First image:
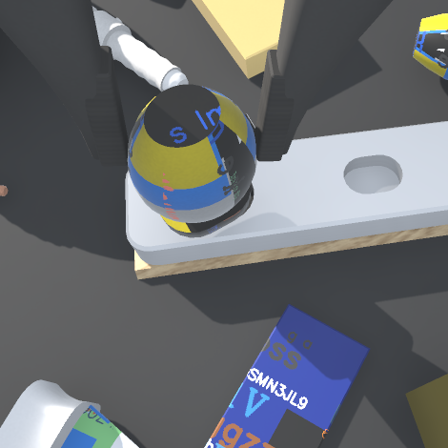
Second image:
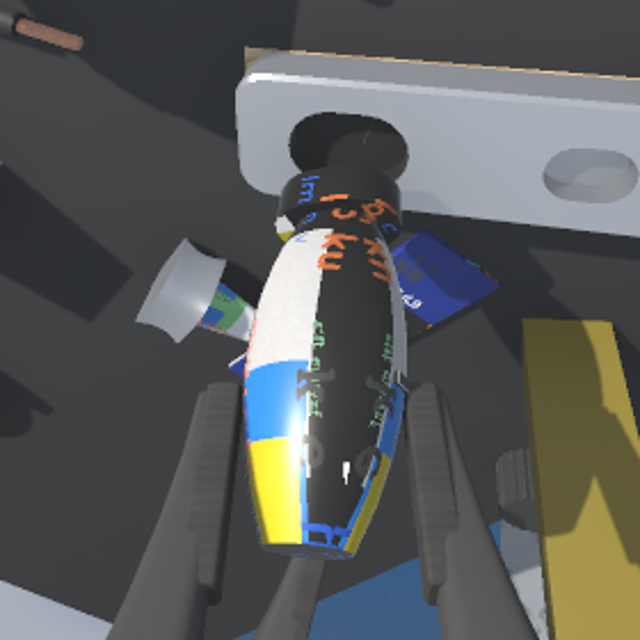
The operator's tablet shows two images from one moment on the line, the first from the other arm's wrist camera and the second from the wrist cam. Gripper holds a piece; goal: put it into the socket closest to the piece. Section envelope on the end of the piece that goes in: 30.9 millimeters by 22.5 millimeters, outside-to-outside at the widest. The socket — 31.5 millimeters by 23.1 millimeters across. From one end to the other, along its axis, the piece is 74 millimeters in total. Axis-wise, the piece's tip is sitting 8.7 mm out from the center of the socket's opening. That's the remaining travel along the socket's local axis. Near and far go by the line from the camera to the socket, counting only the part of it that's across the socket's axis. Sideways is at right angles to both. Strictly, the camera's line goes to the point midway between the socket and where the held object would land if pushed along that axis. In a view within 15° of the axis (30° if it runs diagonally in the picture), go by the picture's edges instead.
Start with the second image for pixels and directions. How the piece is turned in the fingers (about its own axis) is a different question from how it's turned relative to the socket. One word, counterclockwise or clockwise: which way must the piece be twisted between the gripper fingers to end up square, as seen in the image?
clockwise
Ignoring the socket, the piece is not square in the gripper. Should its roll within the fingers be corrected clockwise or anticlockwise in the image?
Clockwise
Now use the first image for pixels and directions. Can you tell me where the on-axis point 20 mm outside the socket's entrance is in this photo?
(200, 165)
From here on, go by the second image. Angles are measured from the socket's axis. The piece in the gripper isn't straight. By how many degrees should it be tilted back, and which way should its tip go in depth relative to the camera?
15.1°, tip away from the camera
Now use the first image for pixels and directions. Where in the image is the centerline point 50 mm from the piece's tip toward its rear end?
(192, 151)
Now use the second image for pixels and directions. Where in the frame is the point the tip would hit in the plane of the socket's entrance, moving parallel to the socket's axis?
(345, 172)
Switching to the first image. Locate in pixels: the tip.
(206, 199)
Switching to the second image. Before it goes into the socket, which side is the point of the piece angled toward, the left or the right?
It's angled toward the left.
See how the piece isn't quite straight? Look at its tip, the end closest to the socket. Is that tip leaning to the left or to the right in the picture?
Left
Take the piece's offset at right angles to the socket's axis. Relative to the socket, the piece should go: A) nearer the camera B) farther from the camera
A
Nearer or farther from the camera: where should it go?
nearer
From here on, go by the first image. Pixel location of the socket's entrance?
(210, 195)
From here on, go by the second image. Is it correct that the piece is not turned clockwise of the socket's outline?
Yes
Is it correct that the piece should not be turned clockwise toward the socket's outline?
No
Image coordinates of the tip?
(340, 192)
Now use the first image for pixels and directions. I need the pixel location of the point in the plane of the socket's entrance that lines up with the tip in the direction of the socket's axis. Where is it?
(210, 211)
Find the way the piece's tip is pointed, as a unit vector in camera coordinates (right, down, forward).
[-0.14, 0.19, 0.97]
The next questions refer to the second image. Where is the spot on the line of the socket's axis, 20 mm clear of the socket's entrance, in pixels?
(335, 200)
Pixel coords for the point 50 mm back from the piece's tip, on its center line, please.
(320, 403)
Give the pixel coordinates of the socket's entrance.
(347, 151)
